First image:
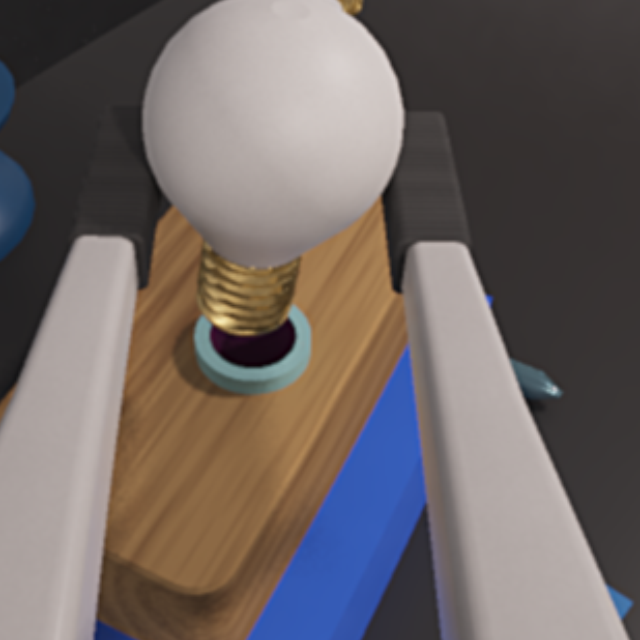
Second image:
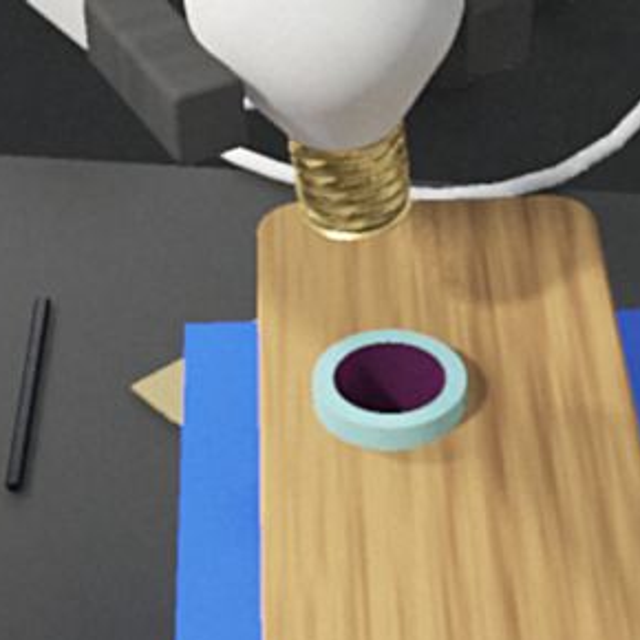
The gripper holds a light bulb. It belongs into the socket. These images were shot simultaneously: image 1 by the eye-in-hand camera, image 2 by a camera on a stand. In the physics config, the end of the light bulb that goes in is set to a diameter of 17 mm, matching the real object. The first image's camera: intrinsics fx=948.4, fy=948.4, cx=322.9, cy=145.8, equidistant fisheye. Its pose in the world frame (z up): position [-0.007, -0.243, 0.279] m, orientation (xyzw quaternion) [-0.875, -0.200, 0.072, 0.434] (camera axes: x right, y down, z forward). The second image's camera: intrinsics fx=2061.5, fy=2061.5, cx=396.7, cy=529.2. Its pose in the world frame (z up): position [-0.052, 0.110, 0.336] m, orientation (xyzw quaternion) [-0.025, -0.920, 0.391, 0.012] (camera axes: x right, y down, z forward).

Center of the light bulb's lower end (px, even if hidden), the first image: (243, 301)
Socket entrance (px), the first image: (253, 334)
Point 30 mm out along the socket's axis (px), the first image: (252, 224)
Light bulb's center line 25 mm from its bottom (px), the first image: (261, 193)
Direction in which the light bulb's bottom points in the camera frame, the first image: [-0.16, 0.78, 0.60]
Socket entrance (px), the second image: (389, 377)
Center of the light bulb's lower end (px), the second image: (356, 208)
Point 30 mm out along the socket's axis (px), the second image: (389, 215)
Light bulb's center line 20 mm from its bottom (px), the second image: (340, 97)
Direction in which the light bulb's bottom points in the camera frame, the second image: [0.10, 0.67, 0.73]
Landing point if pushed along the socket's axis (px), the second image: (358, 330)
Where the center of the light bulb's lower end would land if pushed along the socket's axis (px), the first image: (245, 383)
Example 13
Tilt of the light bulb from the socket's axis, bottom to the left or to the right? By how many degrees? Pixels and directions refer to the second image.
6 degrees right
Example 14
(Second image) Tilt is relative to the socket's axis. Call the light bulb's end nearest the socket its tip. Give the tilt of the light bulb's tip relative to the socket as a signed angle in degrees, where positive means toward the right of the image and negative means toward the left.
+6°
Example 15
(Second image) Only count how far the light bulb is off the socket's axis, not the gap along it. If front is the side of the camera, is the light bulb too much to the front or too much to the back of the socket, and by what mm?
Too much to the back, 11.4 mm.
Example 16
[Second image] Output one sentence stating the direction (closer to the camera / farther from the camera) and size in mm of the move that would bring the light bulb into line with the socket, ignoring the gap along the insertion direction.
Move it 11.4 mm closer to the camera.
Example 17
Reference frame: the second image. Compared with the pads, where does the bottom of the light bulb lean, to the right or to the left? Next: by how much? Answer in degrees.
7 degrees right
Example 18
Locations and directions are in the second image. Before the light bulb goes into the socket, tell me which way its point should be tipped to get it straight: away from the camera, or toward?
Toward
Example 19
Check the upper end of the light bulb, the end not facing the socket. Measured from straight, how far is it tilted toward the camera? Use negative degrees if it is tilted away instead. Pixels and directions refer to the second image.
3°
